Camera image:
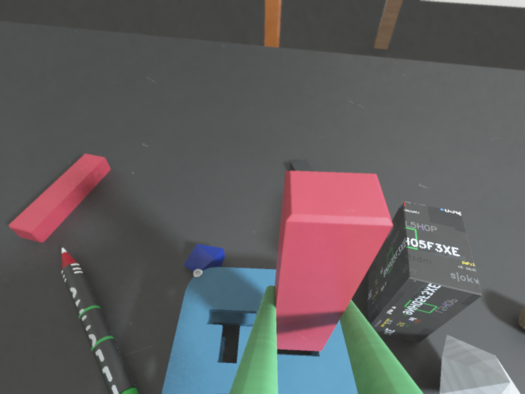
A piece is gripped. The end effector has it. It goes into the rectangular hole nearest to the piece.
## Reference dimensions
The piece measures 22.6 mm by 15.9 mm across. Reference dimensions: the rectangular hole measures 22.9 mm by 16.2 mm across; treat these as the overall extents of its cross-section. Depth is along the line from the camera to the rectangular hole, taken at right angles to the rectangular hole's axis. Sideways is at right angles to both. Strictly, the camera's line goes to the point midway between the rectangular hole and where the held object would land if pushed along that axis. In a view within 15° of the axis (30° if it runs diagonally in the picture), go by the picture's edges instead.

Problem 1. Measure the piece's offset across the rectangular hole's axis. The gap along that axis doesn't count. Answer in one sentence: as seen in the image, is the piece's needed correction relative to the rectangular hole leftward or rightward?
Its needed correction is rightward.
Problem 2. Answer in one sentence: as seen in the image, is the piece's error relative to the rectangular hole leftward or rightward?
Its error is leftward.
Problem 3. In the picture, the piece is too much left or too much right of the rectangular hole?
Too much left
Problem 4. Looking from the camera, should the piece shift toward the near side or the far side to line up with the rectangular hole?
Far side
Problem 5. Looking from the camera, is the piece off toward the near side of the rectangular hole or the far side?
Near side
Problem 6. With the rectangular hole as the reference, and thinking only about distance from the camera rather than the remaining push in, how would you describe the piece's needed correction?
Further from the camera
